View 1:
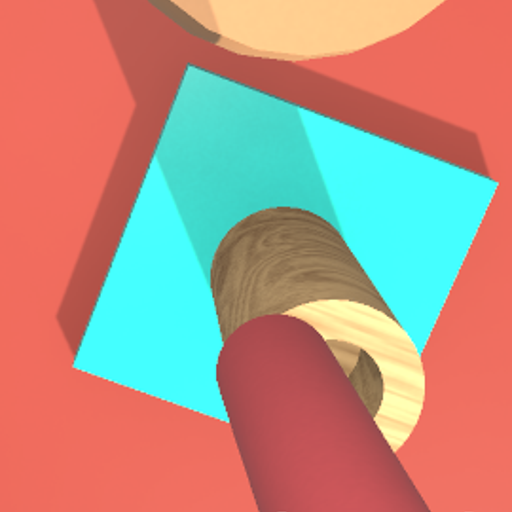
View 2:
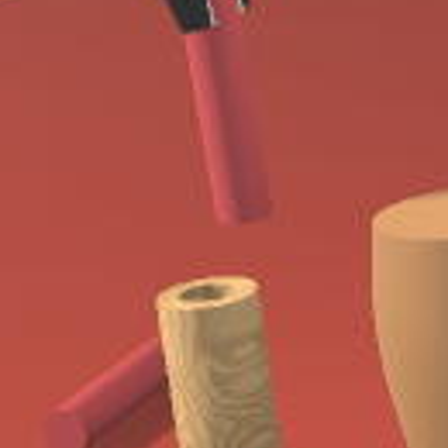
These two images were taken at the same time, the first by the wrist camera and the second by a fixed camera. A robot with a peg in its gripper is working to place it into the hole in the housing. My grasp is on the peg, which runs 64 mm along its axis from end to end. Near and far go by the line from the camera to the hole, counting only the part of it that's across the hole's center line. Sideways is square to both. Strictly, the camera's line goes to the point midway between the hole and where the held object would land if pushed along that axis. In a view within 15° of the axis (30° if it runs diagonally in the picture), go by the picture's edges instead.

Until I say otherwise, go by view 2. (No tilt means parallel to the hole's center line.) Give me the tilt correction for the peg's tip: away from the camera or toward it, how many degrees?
Toward the camera, 2°

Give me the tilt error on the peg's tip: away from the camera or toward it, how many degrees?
Away from the camera, 2°

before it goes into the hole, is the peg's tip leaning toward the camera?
no

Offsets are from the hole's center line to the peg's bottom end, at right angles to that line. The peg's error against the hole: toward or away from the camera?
Away

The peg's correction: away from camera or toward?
Toward the camera.

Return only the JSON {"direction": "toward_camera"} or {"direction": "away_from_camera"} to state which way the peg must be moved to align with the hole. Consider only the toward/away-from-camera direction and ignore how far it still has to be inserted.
{"direction": "toward_camera"}

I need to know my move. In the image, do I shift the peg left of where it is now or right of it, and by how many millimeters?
Left of it, 11.5 mm
